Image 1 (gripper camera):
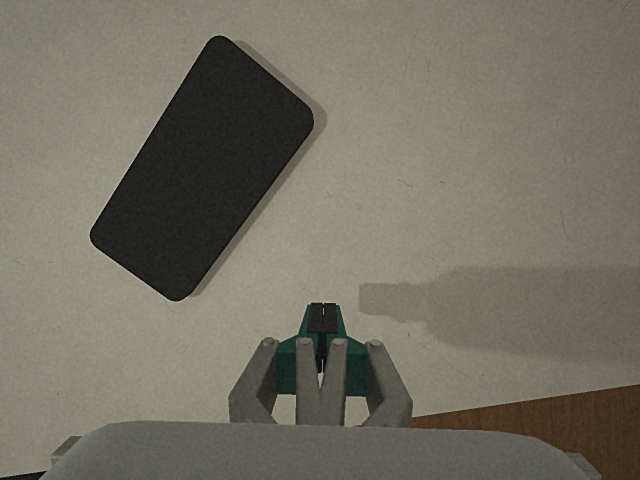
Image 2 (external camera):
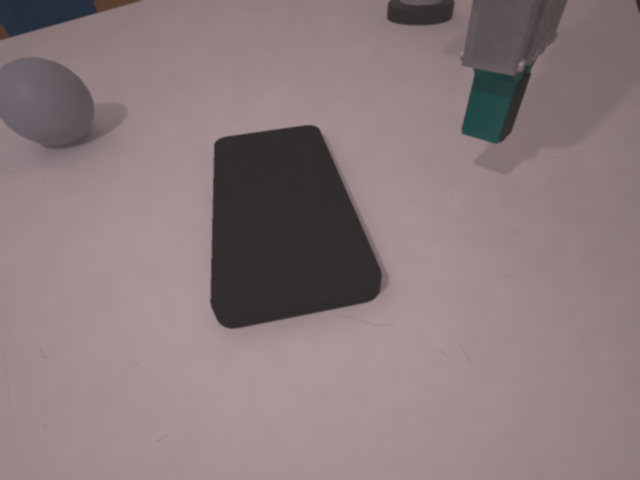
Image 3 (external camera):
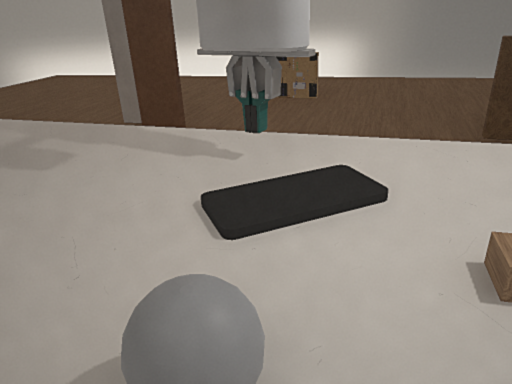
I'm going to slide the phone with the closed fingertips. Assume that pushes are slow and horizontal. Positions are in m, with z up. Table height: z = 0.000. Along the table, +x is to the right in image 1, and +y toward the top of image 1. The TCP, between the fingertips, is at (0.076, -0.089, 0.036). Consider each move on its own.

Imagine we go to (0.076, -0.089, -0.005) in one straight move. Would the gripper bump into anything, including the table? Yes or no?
Yes

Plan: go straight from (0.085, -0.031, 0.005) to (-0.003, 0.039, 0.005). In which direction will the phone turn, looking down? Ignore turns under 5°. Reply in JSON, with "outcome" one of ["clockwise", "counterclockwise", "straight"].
{"outcome": "counterclockwise"}

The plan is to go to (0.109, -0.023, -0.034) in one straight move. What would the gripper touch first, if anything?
The table

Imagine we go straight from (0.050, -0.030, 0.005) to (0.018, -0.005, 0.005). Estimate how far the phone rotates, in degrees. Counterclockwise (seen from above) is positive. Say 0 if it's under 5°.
17

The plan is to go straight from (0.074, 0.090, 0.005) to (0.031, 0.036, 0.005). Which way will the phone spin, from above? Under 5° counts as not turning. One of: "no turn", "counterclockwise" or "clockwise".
no turn
